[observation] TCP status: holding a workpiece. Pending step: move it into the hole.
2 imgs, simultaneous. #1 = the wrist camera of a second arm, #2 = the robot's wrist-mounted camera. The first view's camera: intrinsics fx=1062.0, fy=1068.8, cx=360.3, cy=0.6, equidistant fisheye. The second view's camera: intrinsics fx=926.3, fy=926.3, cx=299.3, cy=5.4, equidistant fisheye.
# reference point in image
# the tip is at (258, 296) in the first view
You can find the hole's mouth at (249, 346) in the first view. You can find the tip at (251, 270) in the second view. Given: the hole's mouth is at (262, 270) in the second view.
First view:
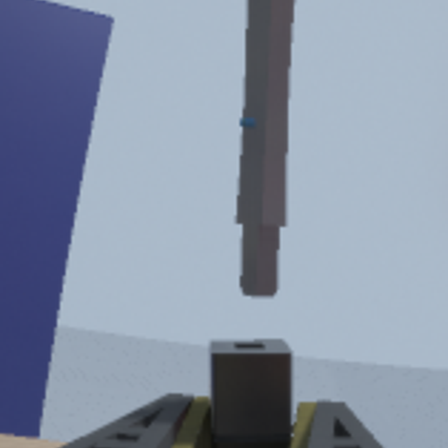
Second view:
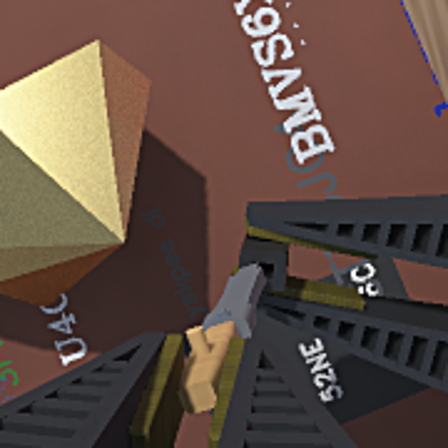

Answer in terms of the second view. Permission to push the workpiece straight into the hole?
No. Swing the workpiece's back end 2.3 degrees down in the image, pivoting on its tip. Turn it 22.6 degrees clockwise, as seen from its back end. Move the workpiece 2 mm right and 1 mm down in the image. Then push it straight in.

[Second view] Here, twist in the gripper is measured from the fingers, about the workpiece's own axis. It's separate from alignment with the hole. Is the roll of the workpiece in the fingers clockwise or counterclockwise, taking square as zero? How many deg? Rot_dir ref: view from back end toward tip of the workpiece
Hard to tell from this view: somewhere between 3.0 degrees clockwise and 28.0 degrees counterclockwise. A closer look or another angle would help.
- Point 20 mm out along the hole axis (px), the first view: (249, 182)
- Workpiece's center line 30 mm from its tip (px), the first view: (267, 55)
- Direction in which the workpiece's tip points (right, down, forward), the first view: [-0.03, 0.98, -0.19]
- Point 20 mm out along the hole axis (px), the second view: (256, 293)
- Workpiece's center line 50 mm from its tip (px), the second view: (225, 331)
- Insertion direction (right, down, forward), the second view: [0.02, 0.03, 1.00]
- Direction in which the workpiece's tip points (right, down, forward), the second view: [0.04, 0.07, 1.00]
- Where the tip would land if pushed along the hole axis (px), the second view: (253, 264)
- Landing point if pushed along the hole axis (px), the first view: (258, 343)

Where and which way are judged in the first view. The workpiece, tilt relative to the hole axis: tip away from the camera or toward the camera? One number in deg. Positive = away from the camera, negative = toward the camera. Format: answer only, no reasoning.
-1.2
